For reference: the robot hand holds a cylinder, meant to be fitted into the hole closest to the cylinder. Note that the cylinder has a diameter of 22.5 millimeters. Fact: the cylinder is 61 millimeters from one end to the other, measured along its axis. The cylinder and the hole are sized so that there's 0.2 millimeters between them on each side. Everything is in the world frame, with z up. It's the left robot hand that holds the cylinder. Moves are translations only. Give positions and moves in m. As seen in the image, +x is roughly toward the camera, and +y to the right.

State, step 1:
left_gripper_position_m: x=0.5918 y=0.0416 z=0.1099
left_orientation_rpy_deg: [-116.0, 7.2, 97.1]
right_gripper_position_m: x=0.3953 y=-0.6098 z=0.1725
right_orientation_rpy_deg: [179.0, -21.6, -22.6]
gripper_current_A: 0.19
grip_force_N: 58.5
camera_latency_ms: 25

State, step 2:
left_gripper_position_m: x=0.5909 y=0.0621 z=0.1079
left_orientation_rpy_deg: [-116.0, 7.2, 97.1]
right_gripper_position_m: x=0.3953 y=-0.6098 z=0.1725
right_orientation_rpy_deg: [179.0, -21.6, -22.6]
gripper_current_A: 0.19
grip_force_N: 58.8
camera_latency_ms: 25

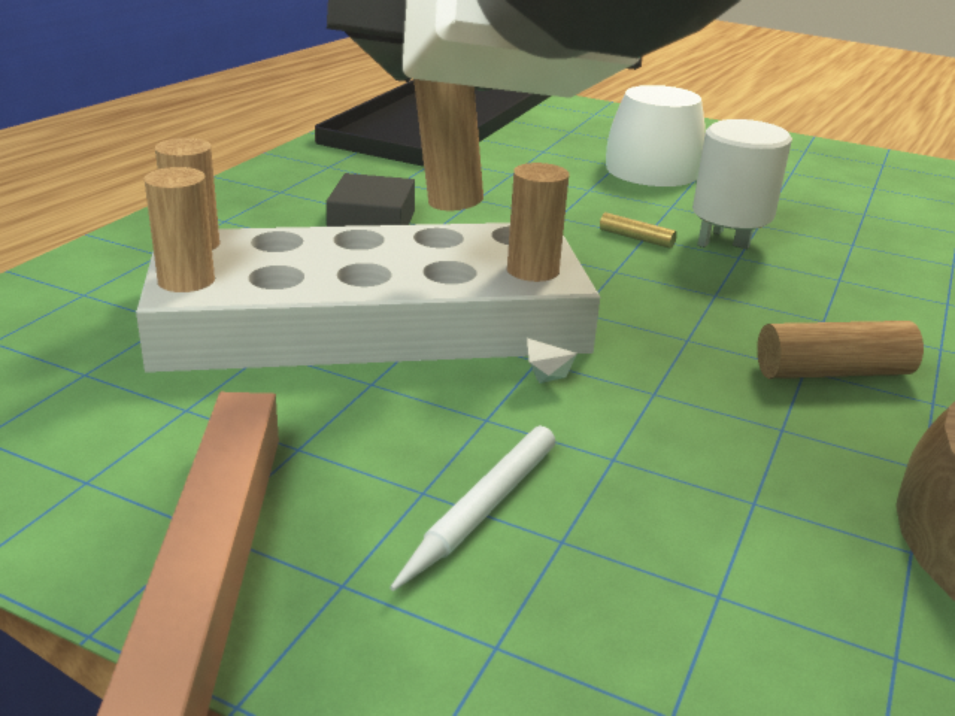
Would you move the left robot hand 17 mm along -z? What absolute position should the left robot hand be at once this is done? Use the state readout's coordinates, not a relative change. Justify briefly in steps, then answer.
Now at x=0.5909 y=0.0621 z=0.1079
Move by x=0.0000 y=0.0000 z=-0.0170
x: 0.5909 + 0.0000 = 0.5909
y: 0.0621 + 0.0000 = 0.0621
z: 0.1079 - 0.0170 = 0.0909
=> x=0.5909 y=0.0621 z=0.0909
